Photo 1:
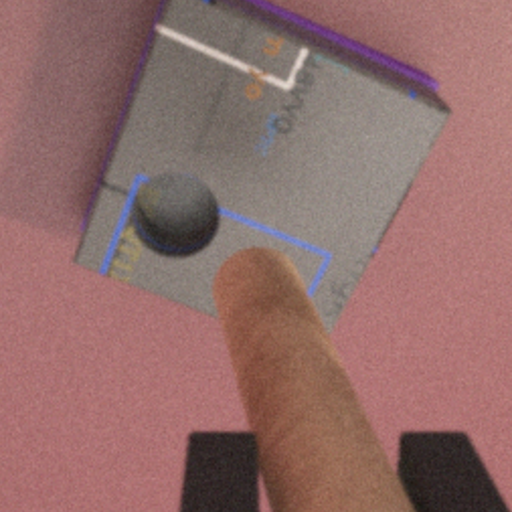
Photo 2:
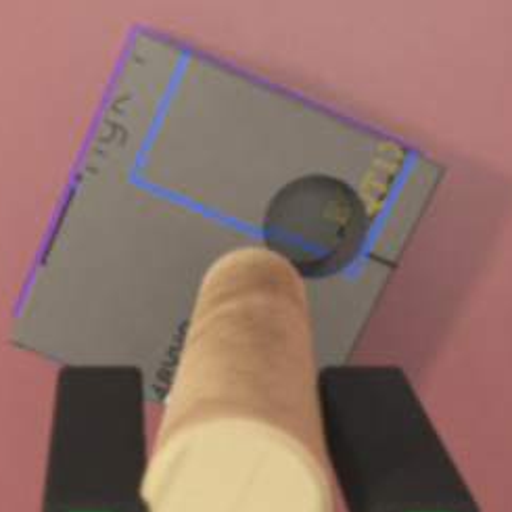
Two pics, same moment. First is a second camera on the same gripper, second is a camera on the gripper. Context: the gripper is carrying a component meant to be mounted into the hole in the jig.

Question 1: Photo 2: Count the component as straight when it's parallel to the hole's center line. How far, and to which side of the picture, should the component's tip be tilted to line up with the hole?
8° to the left

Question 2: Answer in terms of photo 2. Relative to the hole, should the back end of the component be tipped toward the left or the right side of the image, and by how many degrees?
Toward the right side, 8 degrees

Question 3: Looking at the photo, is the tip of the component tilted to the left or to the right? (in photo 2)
To the right.

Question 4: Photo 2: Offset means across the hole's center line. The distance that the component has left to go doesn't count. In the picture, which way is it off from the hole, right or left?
left

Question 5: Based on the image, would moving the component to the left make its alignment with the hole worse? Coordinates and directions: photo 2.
Yes

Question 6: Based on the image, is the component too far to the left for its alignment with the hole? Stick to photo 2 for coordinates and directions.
Yes

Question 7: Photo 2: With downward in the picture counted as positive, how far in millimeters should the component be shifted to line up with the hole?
-3.4 mm

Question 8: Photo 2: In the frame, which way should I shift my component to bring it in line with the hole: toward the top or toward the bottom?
top
